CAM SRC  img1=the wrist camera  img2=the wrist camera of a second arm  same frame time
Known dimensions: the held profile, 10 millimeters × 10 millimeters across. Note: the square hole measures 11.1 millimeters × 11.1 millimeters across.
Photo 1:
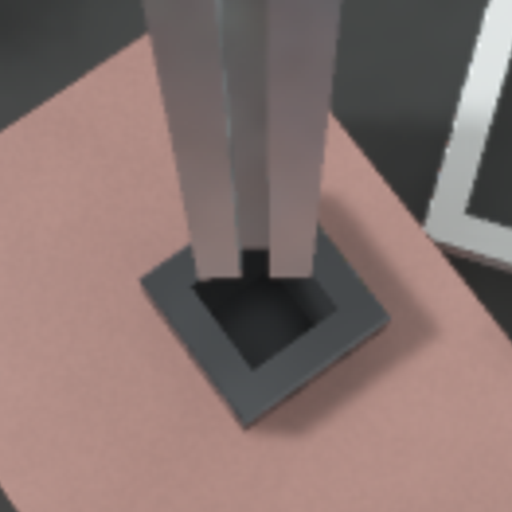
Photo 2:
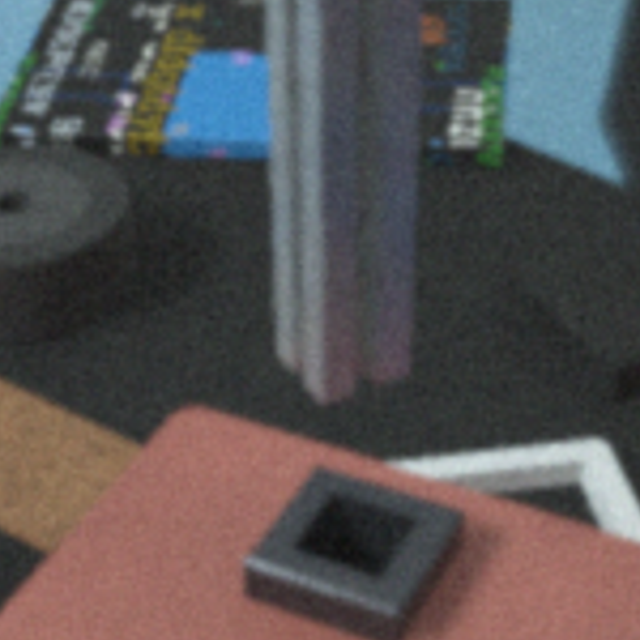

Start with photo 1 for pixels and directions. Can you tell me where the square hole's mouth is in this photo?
[264, 297]

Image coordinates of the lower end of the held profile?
[254, 223]

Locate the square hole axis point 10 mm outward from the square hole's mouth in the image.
[266, 276]

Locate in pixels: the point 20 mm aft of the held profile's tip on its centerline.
[251, 154]

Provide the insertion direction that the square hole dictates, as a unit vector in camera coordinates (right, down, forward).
[0.00, 0.28, 0.96]

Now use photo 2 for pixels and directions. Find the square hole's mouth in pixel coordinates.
[355, 533]

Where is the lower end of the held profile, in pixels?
[342, 364]

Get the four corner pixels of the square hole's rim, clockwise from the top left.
[332, 490], [420, 518], [380, 579], [289, 548]

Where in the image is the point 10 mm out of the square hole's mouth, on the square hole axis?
[358, 466]

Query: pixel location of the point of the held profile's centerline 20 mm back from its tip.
[342, 194]

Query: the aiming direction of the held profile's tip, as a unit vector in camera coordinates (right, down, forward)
[0.10, 0.71, 0.70]

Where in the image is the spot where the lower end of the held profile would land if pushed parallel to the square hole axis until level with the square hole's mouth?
[337, 527]

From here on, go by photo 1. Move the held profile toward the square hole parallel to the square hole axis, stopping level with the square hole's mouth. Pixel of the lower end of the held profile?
[251, 280]

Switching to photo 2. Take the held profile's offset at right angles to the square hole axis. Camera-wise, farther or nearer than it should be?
Farther

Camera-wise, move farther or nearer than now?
Nearer

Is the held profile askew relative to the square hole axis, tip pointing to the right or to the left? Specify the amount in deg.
right, 1°

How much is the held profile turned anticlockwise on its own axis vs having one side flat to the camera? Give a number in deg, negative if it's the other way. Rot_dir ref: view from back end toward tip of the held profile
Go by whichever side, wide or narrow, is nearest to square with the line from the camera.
29

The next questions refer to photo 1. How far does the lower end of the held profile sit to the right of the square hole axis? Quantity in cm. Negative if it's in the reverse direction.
-0.13

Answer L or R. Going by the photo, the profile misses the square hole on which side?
L
